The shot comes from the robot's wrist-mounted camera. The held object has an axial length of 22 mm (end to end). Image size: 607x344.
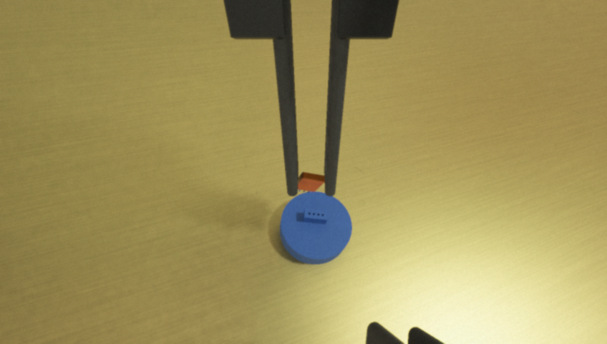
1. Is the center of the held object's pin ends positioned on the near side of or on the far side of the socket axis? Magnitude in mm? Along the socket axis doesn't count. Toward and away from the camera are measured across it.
Far side, 4.6 mm
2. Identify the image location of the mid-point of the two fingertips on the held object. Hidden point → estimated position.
(311, 182)
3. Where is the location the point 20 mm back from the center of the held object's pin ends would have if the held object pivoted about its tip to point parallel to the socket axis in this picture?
(306, 171)
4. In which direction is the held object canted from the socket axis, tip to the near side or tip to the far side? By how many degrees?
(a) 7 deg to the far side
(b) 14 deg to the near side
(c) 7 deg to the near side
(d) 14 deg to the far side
a
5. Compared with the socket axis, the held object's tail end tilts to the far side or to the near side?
Near side
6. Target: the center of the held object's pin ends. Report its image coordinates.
(301, 190)
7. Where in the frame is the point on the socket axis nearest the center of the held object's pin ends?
(319, 205)
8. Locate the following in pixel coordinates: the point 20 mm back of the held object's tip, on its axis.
(312, 178)
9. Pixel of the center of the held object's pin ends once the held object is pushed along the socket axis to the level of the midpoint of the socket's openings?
(298, 200)
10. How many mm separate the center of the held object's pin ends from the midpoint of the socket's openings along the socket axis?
11.8 mm
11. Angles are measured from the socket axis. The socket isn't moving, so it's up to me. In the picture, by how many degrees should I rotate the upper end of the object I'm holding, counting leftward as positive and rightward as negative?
11°
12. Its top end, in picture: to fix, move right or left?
left
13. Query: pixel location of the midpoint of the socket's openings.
(316, 214)
